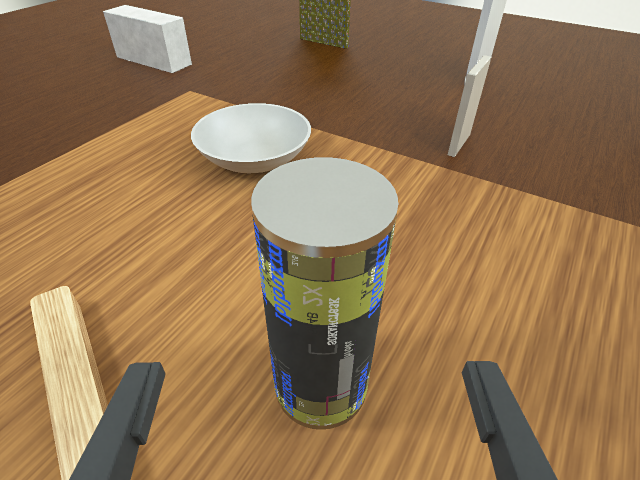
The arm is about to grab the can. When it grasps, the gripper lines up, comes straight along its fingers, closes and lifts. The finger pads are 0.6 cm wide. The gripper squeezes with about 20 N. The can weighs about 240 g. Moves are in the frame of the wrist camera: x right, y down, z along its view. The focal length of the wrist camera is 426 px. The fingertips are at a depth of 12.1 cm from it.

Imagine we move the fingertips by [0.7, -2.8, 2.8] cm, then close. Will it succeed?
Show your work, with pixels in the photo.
Open fingertips: [212, 263] and [455, 263]
Their height above the table: 12.0 cm
Way in: clear.
The fingers overlap it by 0.6 cm from their tips.
They meet a corner or a slope.
That's too steep for friction to hold.
Answer: No
